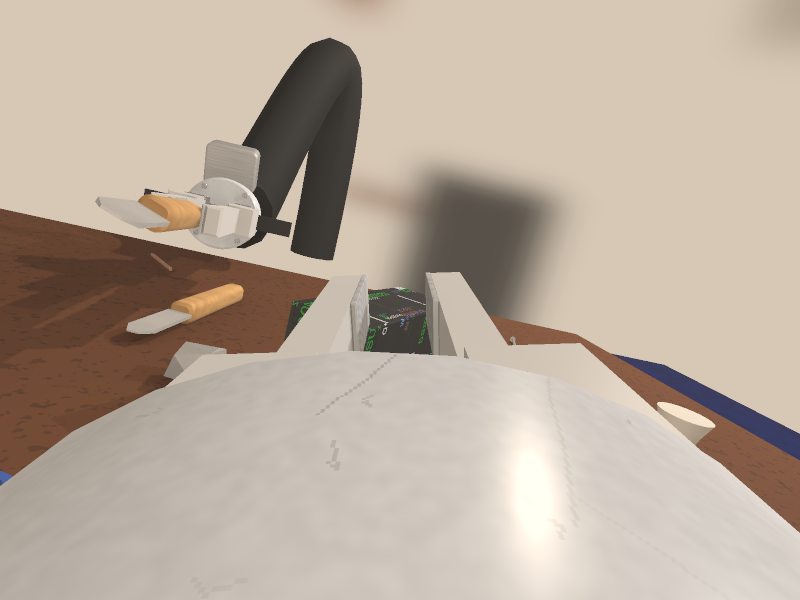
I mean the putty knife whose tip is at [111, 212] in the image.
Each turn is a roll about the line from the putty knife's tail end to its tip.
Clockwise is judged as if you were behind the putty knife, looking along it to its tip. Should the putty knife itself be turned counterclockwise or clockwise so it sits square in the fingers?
clockwise
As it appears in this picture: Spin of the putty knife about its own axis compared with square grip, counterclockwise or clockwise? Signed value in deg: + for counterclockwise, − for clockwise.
-22
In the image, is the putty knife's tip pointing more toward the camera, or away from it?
toward
